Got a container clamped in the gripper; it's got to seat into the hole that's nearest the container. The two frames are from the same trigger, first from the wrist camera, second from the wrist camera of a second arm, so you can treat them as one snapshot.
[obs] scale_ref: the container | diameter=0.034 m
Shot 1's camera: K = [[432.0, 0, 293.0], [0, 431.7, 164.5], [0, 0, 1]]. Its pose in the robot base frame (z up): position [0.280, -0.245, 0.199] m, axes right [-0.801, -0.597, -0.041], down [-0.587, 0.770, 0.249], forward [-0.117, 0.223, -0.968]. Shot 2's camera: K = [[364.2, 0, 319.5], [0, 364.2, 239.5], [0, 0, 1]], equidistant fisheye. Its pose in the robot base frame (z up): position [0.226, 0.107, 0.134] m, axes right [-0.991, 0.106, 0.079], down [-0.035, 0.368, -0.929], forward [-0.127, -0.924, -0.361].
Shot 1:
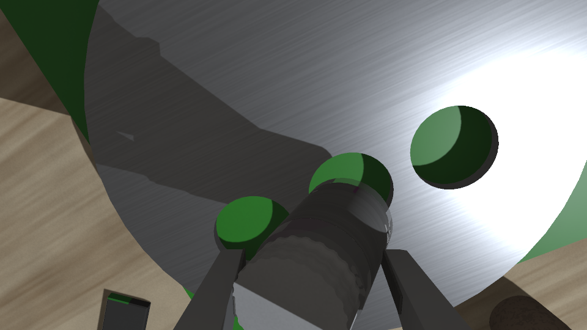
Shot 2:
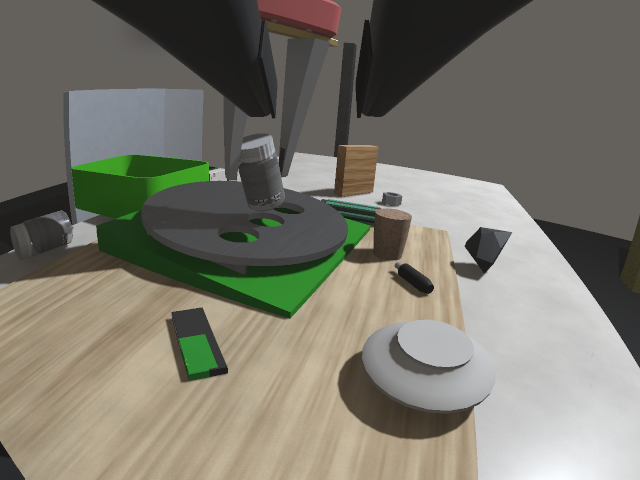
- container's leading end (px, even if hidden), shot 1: [347, 218]
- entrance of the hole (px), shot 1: [351, 192]
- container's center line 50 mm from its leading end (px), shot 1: [299, 294]
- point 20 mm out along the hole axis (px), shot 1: [357, 214]
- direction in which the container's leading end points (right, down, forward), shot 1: [0.37, -0.30, 0.88]
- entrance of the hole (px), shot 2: [265, 219]
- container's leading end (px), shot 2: [266, 201]
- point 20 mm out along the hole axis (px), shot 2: [268, 198]
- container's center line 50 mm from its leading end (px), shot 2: [254, 150]
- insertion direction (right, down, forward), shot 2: [-0.17, 0.91, 0.39]
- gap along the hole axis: 18.1 mm
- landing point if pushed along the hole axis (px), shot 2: [264, 220]
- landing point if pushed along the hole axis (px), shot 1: [342, 199]
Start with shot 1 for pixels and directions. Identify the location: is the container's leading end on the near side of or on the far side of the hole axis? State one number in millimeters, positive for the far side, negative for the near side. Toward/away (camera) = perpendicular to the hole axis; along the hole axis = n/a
1.7
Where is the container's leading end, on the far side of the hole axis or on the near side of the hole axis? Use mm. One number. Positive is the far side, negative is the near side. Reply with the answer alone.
1.7
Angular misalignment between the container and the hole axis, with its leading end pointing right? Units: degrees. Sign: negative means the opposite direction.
21
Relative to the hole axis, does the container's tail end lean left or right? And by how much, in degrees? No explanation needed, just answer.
left, 21°
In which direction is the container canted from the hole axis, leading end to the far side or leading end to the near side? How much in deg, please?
far side, 7°
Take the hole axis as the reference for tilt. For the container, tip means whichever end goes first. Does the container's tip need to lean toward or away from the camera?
It needs to lean toward the camera.
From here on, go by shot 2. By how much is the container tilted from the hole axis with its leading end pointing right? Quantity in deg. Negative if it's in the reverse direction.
18
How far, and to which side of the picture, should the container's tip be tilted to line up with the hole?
18° to the left
